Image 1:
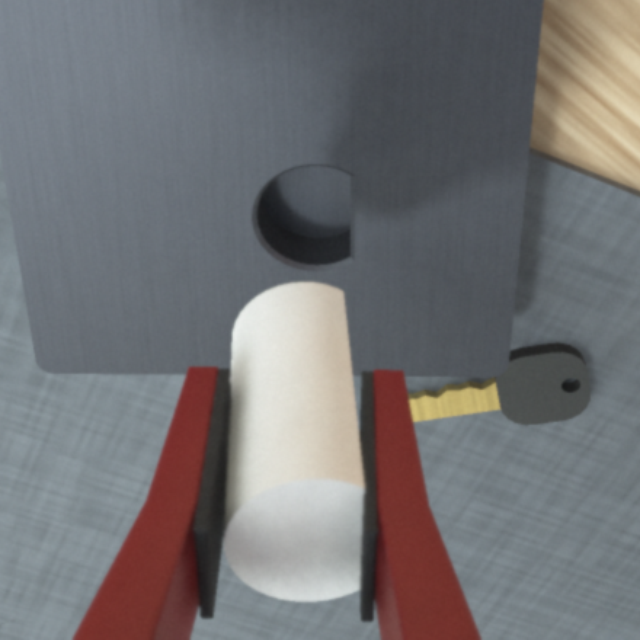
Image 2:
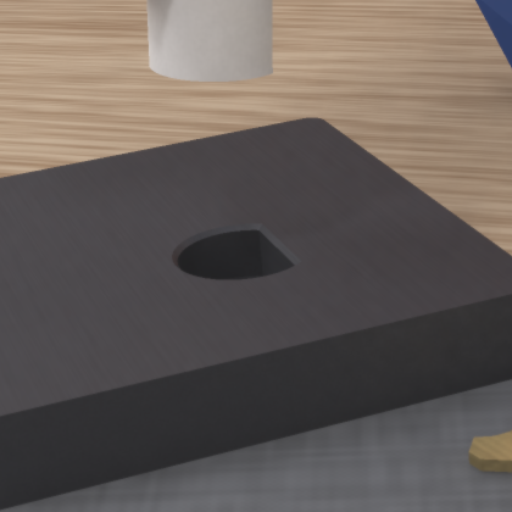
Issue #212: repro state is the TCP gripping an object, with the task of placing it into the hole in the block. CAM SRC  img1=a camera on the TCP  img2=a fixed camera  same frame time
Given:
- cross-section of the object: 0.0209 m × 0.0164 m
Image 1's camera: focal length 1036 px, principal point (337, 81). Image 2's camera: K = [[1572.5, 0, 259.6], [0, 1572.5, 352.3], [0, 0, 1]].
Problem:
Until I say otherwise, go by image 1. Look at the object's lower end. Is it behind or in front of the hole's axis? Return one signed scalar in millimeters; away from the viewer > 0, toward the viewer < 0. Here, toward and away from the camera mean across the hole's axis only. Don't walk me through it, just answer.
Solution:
-0.1

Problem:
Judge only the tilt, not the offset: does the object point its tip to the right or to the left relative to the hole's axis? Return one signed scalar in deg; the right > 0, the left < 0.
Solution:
-4

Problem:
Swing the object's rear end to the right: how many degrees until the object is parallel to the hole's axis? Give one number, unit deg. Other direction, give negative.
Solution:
-4
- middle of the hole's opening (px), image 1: (316, 219)
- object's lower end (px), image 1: (302, 338)
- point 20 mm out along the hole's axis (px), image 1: (312, 291)
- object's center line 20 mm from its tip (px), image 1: (307, 439)
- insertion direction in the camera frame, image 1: [0.01, -0.45, 0.89]
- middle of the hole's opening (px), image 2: (241, 250)
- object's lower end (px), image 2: (217, 63)
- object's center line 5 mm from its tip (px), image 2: (216, 30)
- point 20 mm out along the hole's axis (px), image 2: (230, 133)
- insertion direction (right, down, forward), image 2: [0.08, 0.89, 0.45]
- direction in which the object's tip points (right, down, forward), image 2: [0.01, 0.90, 0.43]
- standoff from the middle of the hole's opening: 31.5 mm
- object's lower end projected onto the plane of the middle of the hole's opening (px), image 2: (235, 251)
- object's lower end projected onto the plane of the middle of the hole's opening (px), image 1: (310, 218)
